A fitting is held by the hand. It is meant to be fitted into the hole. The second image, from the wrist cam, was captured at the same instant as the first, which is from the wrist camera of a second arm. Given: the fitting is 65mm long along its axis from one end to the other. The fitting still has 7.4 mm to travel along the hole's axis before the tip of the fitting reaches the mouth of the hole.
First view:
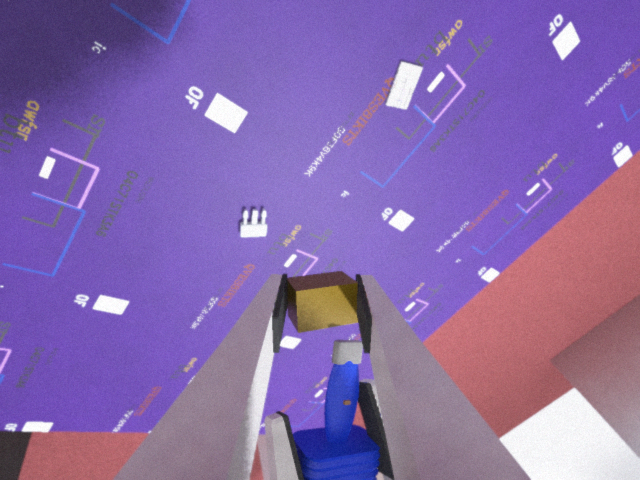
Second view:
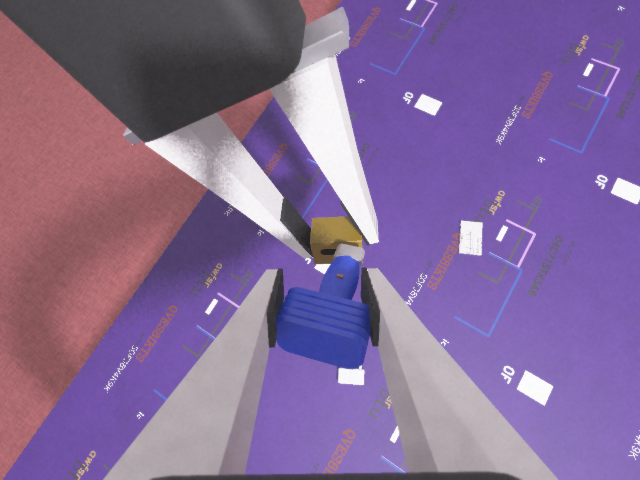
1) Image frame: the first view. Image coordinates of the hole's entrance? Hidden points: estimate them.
(319, 321)
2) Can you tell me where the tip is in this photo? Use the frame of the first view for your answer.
(348, 341)
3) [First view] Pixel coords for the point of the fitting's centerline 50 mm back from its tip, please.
(336, 447)
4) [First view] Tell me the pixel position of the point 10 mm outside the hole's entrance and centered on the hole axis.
(319, 339)
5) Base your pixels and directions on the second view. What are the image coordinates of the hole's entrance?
(333, 251)
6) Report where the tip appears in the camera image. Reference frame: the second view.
(351, 248)
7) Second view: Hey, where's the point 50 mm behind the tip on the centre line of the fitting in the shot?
(326, 318)
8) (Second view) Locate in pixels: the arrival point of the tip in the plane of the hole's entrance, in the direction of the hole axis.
(351, 238)
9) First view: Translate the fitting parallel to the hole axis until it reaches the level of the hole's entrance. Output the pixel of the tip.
(348, 326)
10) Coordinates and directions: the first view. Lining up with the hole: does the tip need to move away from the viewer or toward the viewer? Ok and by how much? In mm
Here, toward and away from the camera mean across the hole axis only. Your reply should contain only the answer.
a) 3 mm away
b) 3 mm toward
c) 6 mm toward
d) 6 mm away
d
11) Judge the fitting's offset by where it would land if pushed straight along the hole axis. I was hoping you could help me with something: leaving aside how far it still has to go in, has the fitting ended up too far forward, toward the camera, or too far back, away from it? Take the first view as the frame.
forward
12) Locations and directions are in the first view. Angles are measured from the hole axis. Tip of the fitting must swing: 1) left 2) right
1
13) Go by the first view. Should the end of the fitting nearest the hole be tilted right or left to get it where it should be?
left
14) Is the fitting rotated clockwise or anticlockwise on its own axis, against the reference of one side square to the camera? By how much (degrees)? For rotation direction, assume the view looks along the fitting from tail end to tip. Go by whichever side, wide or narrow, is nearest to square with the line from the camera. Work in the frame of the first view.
Clockwise, 32°
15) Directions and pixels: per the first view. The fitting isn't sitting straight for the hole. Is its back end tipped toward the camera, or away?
Toward
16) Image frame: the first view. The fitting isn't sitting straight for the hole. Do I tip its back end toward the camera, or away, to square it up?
Away
